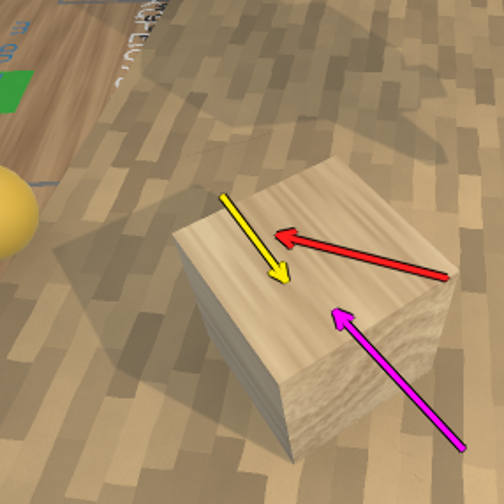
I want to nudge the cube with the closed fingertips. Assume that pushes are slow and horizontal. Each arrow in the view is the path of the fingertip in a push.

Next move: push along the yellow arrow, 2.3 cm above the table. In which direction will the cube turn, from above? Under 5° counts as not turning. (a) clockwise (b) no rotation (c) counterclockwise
b
